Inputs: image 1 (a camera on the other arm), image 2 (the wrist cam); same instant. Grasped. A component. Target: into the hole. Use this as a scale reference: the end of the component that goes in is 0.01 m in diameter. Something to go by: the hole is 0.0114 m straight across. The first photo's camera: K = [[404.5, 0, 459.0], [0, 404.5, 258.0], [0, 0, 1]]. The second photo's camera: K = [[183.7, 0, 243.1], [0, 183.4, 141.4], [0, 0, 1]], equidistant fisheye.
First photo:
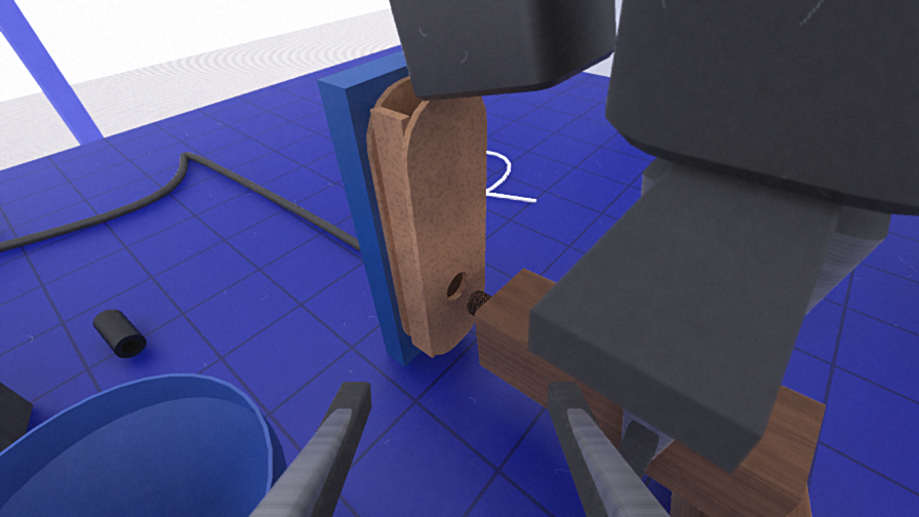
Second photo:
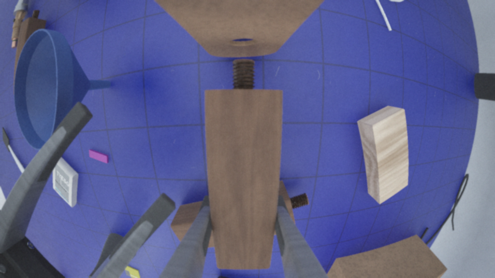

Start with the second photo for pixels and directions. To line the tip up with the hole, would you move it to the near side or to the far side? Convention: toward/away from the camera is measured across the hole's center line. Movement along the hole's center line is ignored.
Near side
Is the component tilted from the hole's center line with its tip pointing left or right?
Right
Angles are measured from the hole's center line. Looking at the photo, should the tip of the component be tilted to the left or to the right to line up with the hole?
To the left.
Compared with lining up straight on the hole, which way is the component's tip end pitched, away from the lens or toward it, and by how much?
Away from the lens, 5°
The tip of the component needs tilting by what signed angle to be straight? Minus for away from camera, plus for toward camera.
+5°
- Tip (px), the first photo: (473, 301)
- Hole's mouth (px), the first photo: (457, 286)
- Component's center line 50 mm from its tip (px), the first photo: (596, 368)
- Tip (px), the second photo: (243, 61)
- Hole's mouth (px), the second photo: (242, 42)
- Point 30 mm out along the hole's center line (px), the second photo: (245, 111)
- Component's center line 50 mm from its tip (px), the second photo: (243, 173)
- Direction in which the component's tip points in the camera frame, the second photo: [0.00, -0.98, -0.19]
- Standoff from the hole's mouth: 8.0 mm
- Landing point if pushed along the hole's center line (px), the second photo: (242, 44)
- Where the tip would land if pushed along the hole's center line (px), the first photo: (457, 291)
